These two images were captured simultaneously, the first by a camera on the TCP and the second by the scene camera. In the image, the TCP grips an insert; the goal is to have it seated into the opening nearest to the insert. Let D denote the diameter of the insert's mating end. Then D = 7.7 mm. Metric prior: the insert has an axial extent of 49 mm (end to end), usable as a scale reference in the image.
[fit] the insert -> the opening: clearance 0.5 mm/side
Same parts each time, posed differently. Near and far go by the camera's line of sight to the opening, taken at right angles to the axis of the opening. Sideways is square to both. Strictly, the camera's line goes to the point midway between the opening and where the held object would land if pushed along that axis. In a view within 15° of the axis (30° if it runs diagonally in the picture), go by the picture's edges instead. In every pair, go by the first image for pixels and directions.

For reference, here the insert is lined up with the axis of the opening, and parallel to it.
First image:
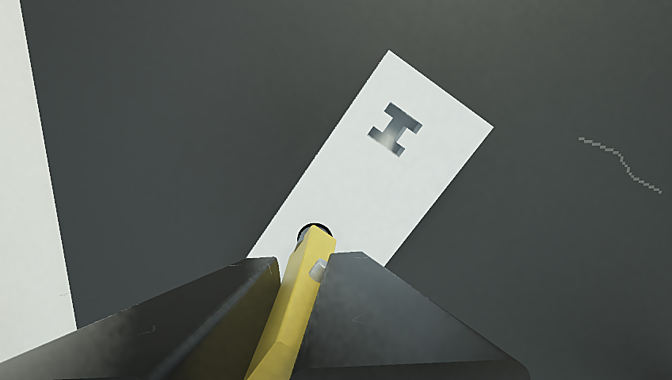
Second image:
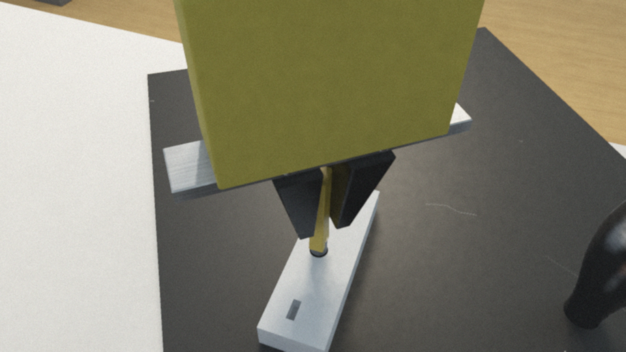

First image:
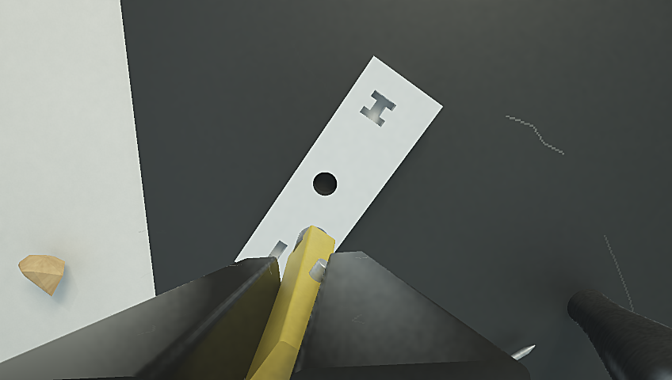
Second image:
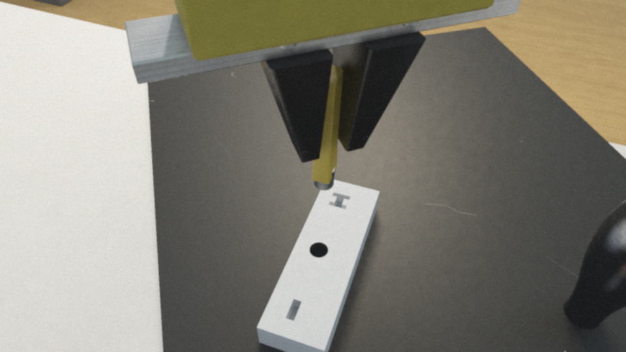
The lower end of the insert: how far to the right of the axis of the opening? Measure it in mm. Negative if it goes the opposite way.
0
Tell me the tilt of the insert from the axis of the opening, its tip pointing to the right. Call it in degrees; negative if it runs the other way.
-0.7
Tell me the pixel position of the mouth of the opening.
(325, 183)
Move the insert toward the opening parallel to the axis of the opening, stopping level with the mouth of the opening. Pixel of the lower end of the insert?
(325, 193)
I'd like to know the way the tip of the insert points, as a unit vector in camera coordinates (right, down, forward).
[0.02, -0.23, 0.97]

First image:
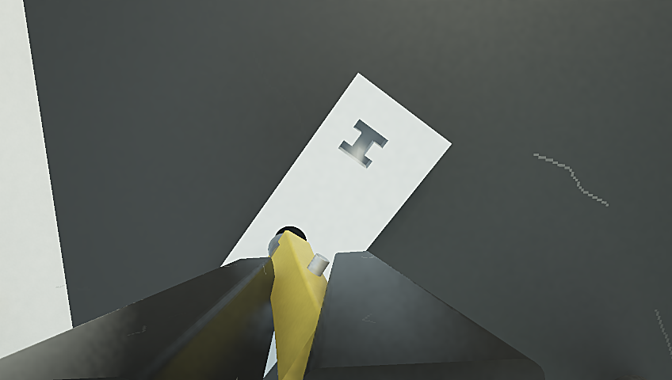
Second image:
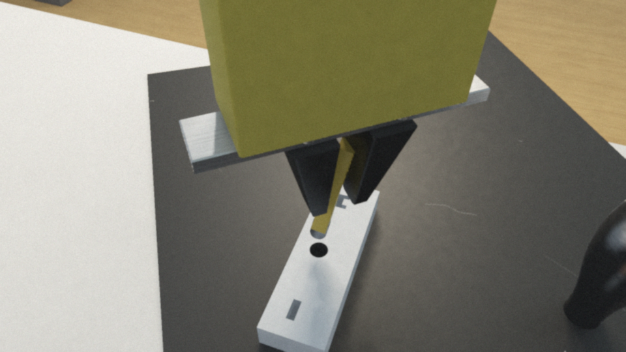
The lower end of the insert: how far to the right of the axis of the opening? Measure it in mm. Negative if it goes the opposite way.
-1
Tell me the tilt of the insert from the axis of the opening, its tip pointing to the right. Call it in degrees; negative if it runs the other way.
-12.1
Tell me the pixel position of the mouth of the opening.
(290, 241)
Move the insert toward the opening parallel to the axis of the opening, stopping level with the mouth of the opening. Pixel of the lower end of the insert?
(289, 234)
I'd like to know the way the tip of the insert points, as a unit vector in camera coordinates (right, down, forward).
[-0.23, -0.15, 0.96]

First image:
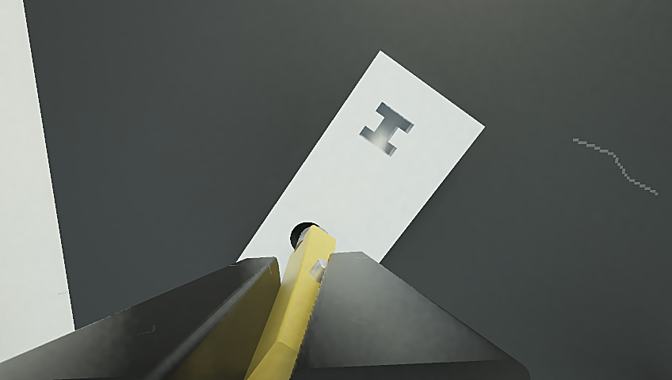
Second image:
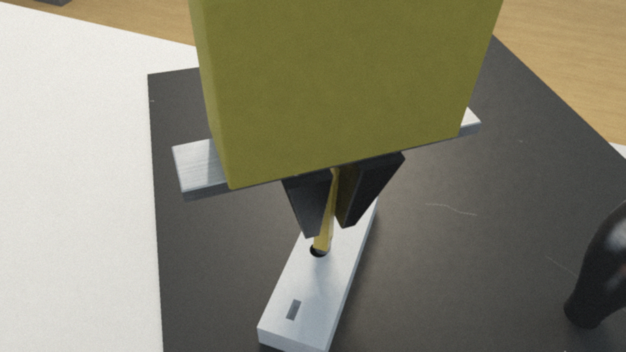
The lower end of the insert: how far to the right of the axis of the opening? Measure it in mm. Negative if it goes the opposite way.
+2
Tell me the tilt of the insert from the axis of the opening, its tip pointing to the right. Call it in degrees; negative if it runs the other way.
-1.4
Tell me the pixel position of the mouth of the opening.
(307, 239)
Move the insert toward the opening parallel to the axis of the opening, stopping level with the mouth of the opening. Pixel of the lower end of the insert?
(315, 239)
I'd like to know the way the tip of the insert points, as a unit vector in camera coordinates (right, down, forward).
[0.04, -0.23, 0.97]

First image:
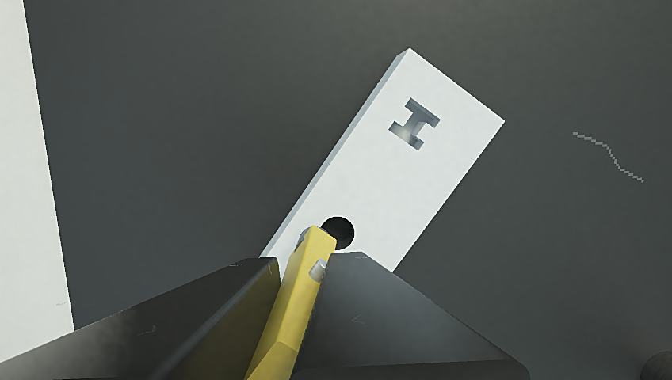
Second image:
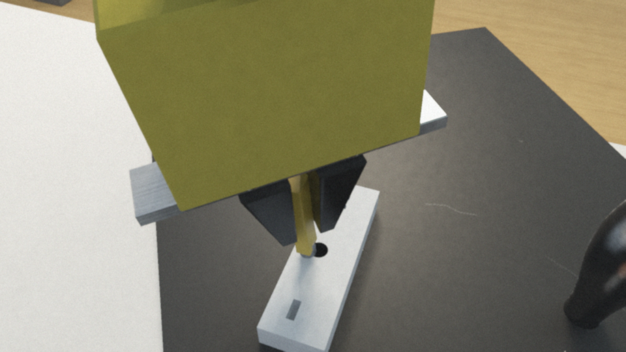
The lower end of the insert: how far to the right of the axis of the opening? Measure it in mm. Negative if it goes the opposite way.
-5
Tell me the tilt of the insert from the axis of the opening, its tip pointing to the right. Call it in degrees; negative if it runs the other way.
+5.9
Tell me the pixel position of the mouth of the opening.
(337, 233)
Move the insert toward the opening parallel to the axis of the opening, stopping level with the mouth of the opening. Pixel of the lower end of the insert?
(315, 238)
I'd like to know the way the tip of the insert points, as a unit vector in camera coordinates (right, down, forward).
[0.04, -0.23, 0.97]
